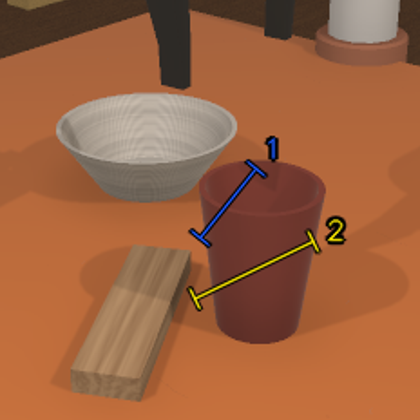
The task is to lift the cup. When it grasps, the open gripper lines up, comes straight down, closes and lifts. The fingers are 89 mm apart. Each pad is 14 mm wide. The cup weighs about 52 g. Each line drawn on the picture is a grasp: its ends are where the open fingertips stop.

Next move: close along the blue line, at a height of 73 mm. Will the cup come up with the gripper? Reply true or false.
true
